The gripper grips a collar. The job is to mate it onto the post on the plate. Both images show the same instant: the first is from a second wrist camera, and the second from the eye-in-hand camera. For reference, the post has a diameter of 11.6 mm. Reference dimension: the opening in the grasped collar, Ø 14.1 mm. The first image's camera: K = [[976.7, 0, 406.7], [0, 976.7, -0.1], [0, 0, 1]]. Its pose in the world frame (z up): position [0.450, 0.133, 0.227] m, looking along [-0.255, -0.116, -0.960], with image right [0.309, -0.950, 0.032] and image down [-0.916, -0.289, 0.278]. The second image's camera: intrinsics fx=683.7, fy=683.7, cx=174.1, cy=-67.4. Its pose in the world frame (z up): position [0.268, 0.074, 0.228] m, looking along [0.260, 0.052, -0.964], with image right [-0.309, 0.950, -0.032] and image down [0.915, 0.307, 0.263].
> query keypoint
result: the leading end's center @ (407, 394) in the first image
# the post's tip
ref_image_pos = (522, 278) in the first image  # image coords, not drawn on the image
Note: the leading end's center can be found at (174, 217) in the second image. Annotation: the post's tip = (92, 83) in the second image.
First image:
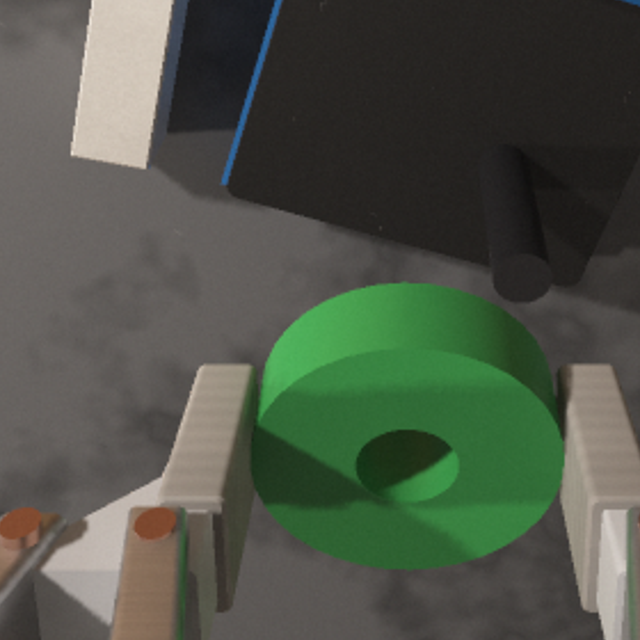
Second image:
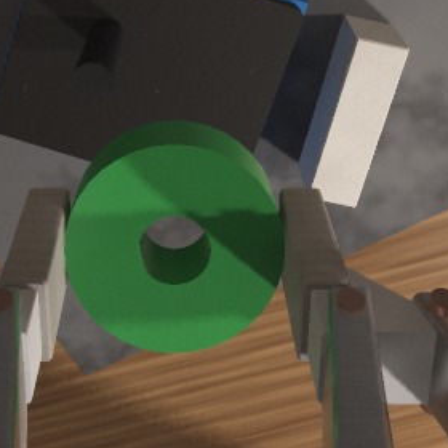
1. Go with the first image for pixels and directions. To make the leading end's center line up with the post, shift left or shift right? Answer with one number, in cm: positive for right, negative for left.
2.10
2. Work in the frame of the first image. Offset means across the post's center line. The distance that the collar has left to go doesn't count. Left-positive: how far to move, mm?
-21.0 mm
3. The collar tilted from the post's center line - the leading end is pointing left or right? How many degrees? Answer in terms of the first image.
0 degrees
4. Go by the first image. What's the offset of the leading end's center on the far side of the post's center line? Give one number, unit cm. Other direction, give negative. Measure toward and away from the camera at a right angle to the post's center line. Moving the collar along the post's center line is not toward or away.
-1.46
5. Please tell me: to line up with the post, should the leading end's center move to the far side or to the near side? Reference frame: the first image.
Far side
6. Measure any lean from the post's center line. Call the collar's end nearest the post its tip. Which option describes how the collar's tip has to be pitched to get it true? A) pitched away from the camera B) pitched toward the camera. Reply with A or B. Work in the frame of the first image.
A
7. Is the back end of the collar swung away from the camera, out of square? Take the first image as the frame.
Yes
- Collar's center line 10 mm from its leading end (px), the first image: (407, 451)
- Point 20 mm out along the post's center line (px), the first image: (535, 352)
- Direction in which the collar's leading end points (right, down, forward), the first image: [0.00, -0.43, 0.90]
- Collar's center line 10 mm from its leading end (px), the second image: (174, 243)
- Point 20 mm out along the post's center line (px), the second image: (82, 115)
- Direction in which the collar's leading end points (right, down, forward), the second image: [0.00, -0.11, 0.99]
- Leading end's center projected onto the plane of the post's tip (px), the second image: (174, 126)
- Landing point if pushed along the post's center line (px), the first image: (407, 224)
